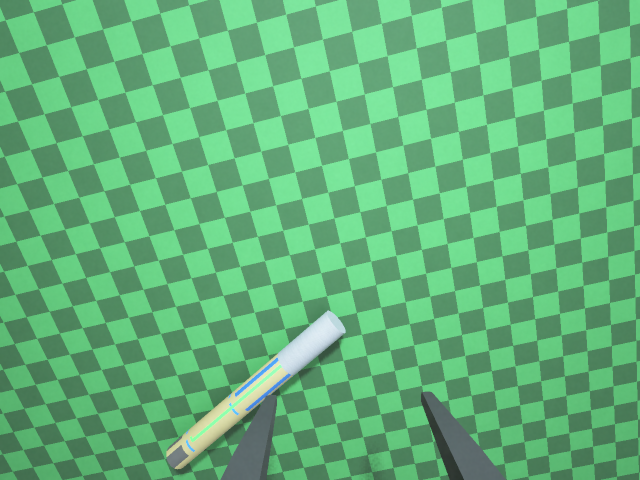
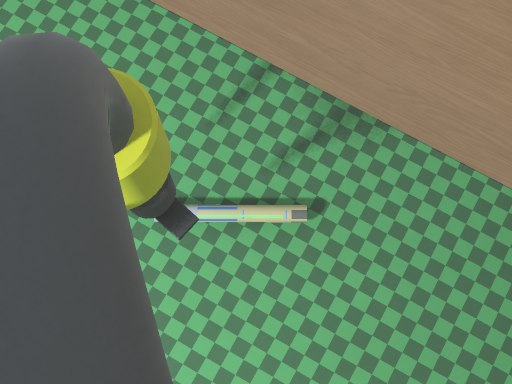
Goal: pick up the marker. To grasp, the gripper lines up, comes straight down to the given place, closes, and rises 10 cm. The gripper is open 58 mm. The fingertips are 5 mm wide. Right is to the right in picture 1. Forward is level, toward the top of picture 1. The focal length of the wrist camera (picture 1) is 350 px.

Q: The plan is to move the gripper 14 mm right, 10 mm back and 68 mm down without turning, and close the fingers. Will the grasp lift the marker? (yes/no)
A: no

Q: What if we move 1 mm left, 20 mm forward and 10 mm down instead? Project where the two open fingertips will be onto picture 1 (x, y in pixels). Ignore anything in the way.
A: [275, 340] and [414, 337]

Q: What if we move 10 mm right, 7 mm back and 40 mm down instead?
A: [305, 357] and [416, 355]

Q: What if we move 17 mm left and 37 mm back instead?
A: [239, 473] and [374, 470]

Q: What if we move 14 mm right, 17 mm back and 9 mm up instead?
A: [310, 453] and [459, 450]

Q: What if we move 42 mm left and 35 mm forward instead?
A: [162, 320] and [316, 316]

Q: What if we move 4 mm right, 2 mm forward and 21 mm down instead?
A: [291, 364] and [417, 362]

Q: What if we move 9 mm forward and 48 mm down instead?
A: [286, 321] and [396, 319]

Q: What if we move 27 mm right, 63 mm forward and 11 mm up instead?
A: [348, 256] and [526, 252]
